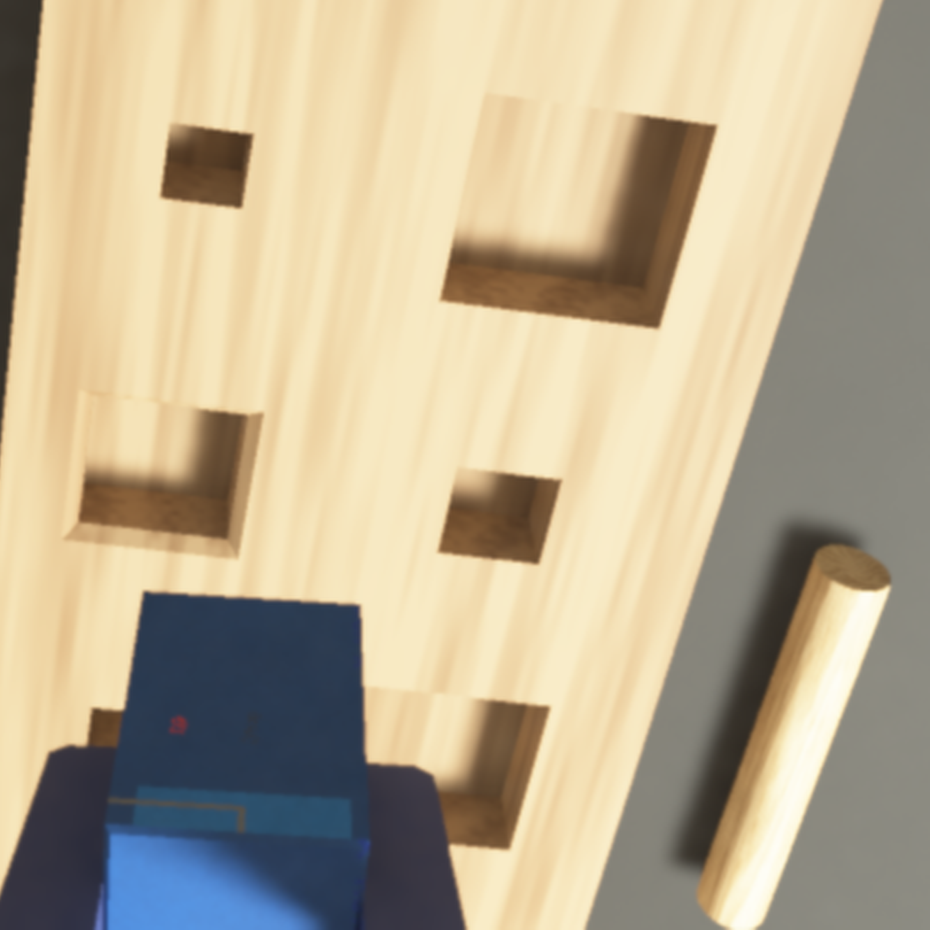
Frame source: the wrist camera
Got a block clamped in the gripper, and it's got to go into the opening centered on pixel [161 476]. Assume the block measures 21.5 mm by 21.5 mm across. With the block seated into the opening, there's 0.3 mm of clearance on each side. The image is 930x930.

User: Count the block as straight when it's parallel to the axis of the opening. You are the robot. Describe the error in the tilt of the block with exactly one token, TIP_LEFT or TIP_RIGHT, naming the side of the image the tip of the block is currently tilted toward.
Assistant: TIP_RIGHT
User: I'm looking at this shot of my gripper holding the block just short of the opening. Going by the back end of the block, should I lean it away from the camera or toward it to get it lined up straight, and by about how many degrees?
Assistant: Away from the camera, 4°
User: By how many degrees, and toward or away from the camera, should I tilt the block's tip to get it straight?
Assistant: 4 degrees, toward the camera.
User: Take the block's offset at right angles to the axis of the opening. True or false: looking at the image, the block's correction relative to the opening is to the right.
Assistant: False
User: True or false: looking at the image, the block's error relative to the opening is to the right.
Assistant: True
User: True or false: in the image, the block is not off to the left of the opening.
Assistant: True
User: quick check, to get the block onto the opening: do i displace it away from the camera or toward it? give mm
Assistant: away from the camera, 27.2 mm
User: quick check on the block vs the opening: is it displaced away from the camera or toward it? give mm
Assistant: toward the camera, 27.2 mm
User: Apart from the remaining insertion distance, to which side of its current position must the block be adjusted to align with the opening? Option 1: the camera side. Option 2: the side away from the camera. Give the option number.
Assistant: 2
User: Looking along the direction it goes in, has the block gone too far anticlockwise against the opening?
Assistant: Yes
